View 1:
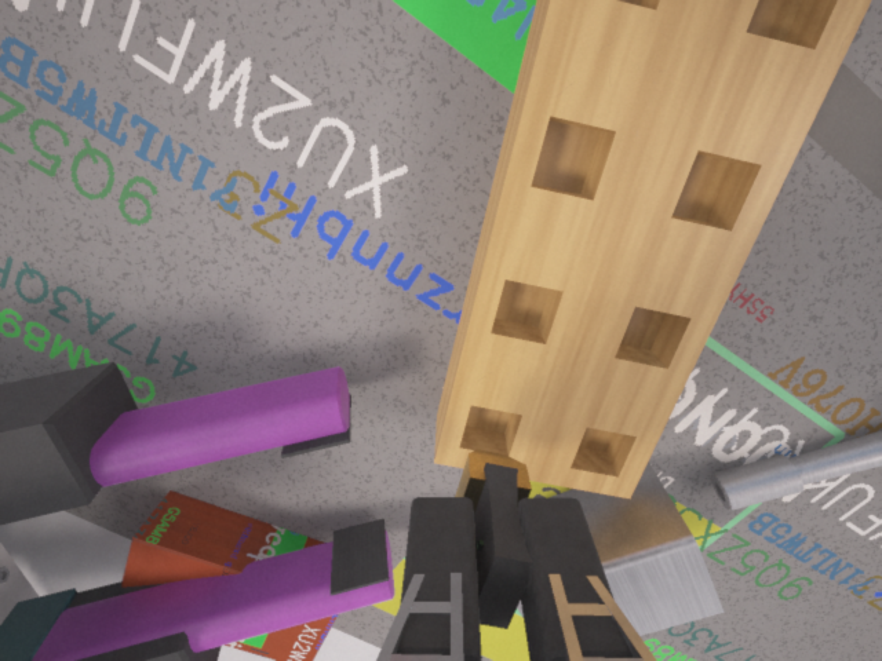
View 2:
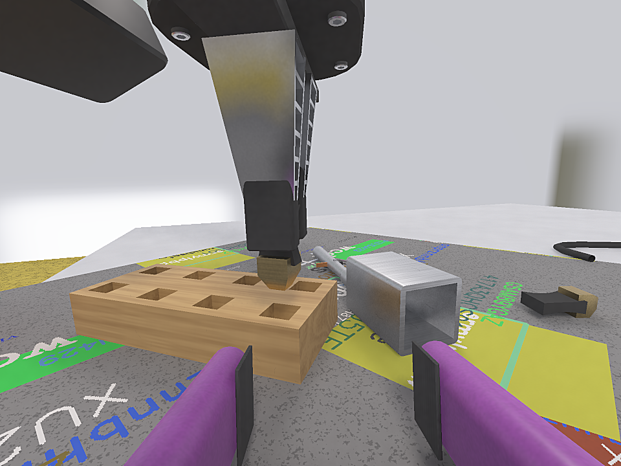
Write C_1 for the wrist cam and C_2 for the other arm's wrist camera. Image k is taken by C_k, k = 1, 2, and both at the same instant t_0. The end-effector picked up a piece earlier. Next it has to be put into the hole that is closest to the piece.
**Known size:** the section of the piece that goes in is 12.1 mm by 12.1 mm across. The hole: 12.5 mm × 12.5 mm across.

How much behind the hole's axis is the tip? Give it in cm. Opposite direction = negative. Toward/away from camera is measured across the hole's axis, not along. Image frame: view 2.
-0.15
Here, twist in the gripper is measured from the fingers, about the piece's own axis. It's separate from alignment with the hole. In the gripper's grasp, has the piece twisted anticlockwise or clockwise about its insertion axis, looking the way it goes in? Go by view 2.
Clockwise
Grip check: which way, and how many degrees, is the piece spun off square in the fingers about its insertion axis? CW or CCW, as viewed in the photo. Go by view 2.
CW 14°
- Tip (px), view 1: (487, 463)
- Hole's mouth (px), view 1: (490, 431)
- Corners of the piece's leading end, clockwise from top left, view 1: (477, 449), (505, 454), (497, 477), (470, 471)
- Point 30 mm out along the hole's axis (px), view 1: (503, 532)
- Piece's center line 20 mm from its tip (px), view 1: (495, 537)
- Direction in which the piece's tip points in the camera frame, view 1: [0.02, -0.39, 0.92]
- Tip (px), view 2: (280, 286)
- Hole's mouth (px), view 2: (280, 310)
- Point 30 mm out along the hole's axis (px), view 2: (277, 235)
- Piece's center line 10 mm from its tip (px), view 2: (279, 261)
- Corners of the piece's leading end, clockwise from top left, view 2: (269, 288), (277, 283), (291, 285), (284, 290)
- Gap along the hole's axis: 1.04 cm
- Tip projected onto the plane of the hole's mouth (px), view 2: (281, 312)
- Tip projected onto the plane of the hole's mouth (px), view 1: (484, 434)
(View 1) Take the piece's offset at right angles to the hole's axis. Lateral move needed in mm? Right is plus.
1.5 mm
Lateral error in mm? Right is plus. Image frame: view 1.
-1.5 mm
